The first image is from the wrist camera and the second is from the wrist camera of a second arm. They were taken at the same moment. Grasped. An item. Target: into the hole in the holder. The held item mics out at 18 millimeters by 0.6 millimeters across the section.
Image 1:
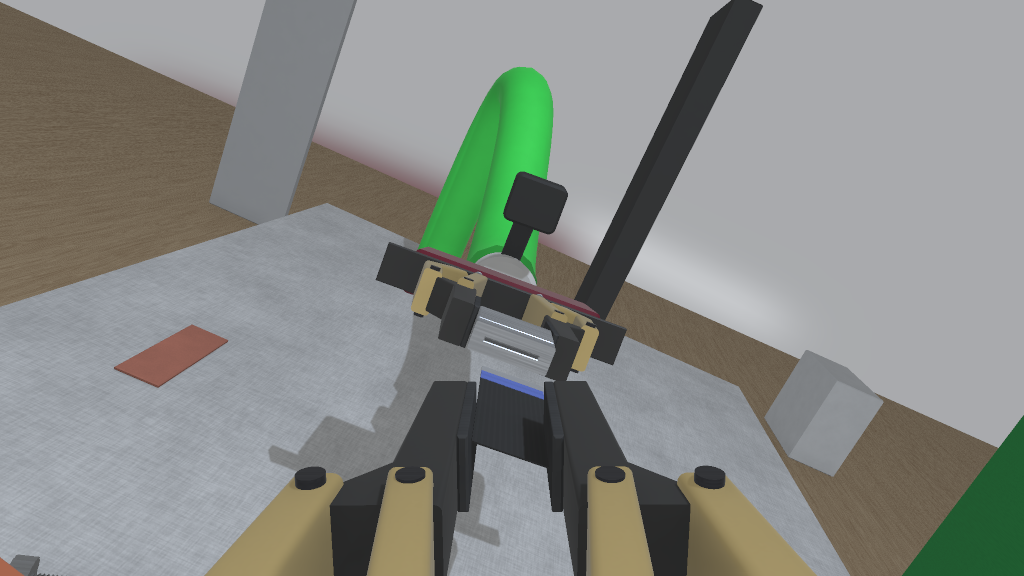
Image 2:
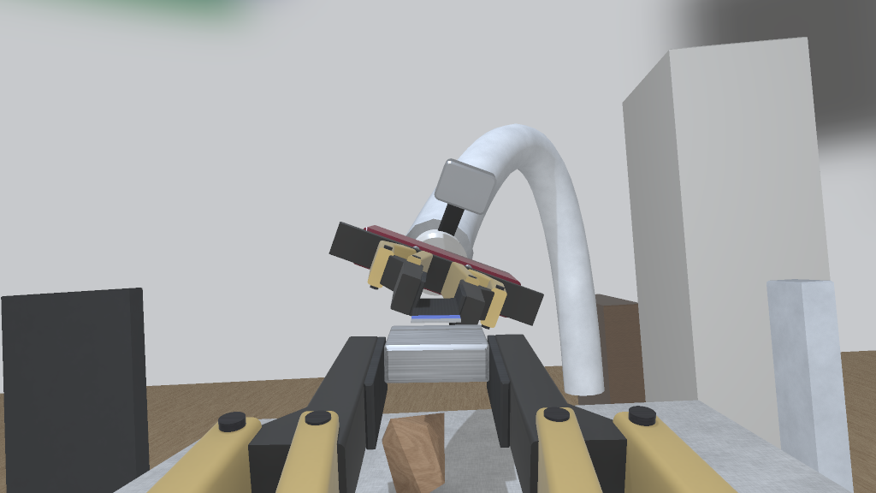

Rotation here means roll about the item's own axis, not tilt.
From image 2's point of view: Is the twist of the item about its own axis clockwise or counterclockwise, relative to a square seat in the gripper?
Counterclockwise
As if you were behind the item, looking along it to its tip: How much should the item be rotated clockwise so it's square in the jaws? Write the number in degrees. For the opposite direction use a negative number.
-20
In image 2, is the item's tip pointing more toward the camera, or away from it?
Toward
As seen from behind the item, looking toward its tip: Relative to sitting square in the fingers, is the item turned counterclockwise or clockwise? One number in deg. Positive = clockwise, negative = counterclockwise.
20
